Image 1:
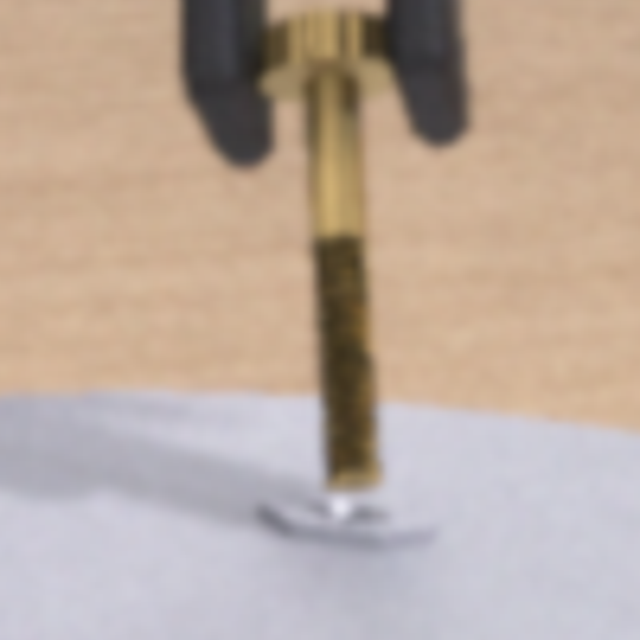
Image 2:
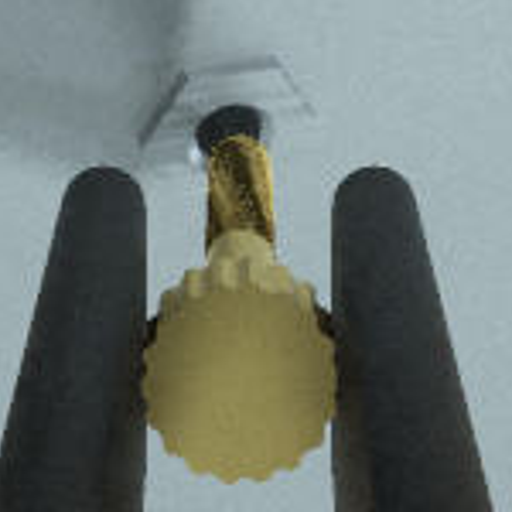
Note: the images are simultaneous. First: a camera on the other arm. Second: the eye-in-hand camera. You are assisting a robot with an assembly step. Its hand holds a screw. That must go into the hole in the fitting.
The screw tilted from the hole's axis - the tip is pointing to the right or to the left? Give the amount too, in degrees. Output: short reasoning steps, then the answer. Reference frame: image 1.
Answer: Tip at (353, 486)
30 mm back along its center line: (333, 133)
If it were straight, that would be at (406, 116)
The difference has a component of 71.2 px to the left
At about 12.26 px/mm, that's 71.2 / 12.26 = 5.8 mm
Its back end leans asin(5.8 / 30) = 11° that way, so its tip points to the right
Answer: 11° right
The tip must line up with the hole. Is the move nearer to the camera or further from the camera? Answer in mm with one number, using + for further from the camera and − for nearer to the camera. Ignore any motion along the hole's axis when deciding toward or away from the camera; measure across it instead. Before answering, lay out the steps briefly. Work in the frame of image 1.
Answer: Image 1: tip at (353, 486), hole at (348, 512)
Image 2: tip at (240, 165), hole at (231, 139)
Let g be the gap along the axis, d the offset away from image 1's camera, and s the offset to the right in image 1
s ≈ 0.1 mm
In image 1 it looks 2.0 mm out along the axis: 0.98 g + 0.2 d = 2.0
In image 2 it looks 2.1 mm out along the axis: 0.68 g - 0.72 d + 0.14 s = 2.1
Solving: g = 2.2 mm, d = -0.8 mm
Answer: 0.8
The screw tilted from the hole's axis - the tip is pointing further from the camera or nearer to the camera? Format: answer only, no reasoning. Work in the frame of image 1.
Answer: nearer
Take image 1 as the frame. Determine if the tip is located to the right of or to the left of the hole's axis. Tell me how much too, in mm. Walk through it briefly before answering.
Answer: Tip at (353, 486), hole at (348, 512)
Gap along the axis ≈ 2.2 mm
Pushed straight in, it lands at (349, 514)
Its miss has a component of 1.7 px to the right
Scale that way ≈ 12.52 px/mm
Offset = 1.7 / 12.52 = 0.1 mm
Answer: 0.1 mm right
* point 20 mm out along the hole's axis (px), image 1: (383, 265)
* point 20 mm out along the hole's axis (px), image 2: (298, 330)
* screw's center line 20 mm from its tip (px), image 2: (240, 262)
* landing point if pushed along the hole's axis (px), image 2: (233, 145)
